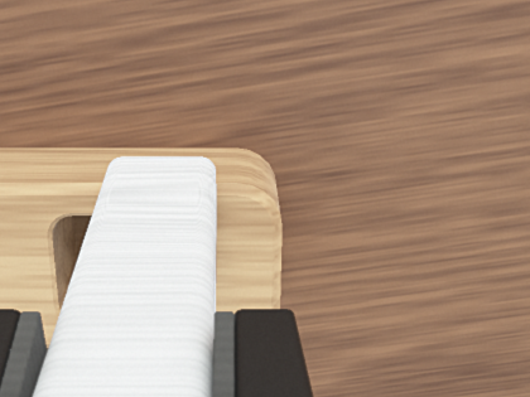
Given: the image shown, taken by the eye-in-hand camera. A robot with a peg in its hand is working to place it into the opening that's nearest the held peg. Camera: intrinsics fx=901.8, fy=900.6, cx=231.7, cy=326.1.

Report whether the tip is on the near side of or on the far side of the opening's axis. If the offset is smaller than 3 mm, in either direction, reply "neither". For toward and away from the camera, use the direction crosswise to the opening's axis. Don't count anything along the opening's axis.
near side
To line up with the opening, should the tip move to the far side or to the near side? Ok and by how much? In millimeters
far side, 15.6 mm
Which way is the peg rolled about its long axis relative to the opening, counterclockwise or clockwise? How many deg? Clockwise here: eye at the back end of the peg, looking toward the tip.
0 degrees
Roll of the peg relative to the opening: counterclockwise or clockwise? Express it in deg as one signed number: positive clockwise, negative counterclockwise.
0
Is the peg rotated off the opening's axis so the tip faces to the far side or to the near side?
near side
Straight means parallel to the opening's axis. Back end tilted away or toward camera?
away
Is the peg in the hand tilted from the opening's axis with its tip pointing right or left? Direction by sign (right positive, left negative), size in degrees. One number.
-1
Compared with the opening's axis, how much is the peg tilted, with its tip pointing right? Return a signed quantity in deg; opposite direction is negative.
-1
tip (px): (163, 208)
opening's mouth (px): (112, 272)
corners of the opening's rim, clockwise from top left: (49, 217), (168, 217), (172, 324), (59, 324)
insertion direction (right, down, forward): [0.00, -0.44, 0.90]
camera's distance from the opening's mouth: 17.3 cm
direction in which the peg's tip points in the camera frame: [-0.01, -0.49, 0.87]
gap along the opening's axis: 1.6 mm
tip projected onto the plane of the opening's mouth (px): (163, 205)
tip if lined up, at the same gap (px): (111, 275)
